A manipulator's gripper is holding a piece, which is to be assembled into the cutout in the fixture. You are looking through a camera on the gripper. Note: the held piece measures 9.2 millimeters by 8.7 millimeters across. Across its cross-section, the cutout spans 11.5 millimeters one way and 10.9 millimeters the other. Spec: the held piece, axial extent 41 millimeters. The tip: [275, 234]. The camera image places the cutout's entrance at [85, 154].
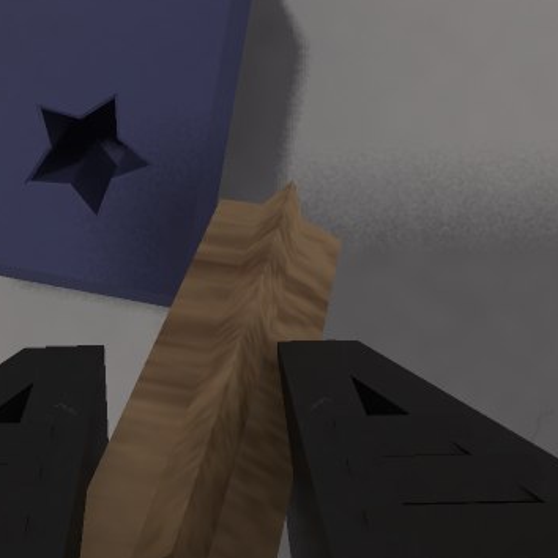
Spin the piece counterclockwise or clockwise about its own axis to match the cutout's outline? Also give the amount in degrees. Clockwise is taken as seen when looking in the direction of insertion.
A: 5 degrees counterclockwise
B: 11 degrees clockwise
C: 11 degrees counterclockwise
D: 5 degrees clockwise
B

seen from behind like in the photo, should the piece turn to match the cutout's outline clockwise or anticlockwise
clockwise

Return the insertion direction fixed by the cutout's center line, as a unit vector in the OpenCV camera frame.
[0.09, -0.13, 0.99]

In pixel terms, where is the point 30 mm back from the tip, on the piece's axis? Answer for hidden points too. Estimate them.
[192, 489]

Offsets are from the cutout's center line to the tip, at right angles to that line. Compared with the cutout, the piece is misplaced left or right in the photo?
Right

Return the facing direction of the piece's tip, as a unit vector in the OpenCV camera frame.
[0.23, -0.26, 0.94]

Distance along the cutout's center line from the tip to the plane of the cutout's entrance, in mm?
23 mm

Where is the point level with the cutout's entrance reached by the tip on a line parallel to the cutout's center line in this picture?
[273, 159]

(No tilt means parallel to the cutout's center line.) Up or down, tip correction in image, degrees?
Down 8°

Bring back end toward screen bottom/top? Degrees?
Toward screen top, 8°

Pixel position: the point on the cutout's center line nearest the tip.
[39, 226]

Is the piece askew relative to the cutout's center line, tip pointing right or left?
Right

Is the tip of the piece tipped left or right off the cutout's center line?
Right

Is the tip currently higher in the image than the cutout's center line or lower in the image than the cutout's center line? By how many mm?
0 mm

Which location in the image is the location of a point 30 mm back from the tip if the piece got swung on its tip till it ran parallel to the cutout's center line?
[280, 420]

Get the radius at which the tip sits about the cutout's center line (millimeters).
18 mm
